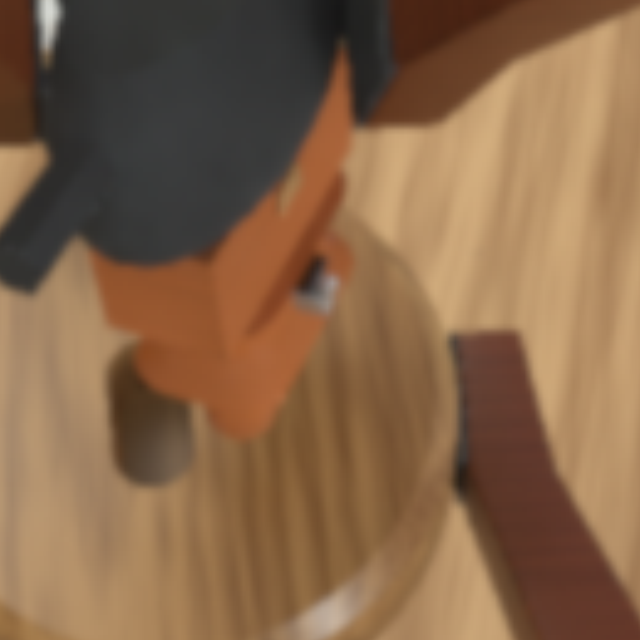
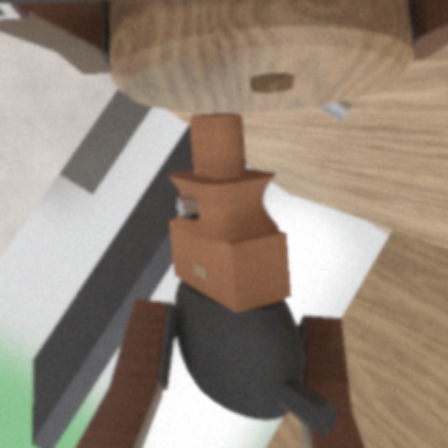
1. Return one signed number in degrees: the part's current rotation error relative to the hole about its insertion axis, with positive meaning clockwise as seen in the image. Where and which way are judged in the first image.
30
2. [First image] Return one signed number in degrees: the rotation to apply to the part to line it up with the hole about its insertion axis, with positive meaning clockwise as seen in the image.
-30
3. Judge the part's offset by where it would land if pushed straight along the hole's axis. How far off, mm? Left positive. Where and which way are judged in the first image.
-11.0 mm
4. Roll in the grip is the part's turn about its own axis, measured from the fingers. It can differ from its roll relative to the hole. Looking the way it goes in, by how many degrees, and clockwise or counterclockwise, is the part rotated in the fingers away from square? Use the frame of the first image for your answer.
It's rotated 32° clockwise away from square.
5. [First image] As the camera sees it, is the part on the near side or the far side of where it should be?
the near side
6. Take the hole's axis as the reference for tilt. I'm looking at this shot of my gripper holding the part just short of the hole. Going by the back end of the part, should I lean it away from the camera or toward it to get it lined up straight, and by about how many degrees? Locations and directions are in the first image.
Toward the camera, 14°
